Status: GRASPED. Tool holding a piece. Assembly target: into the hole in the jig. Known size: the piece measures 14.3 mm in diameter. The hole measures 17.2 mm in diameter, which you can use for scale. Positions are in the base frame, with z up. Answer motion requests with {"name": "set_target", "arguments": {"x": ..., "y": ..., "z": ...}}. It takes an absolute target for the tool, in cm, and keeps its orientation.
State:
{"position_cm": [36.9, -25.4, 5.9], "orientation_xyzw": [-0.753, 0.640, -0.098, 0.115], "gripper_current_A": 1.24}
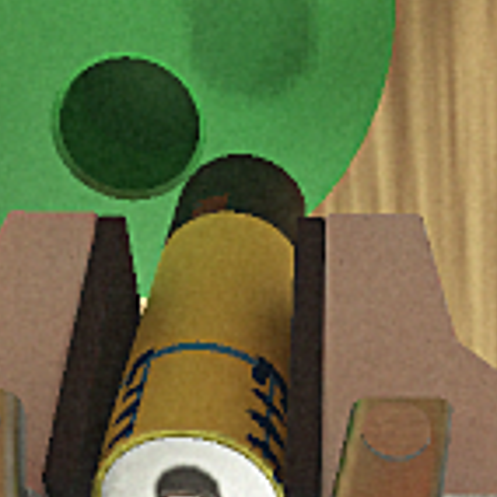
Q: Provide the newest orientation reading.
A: [-0.753, 0.640, -0.098, 0.115]

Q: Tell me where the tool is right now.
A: [36.9, -25.4, 5.9]
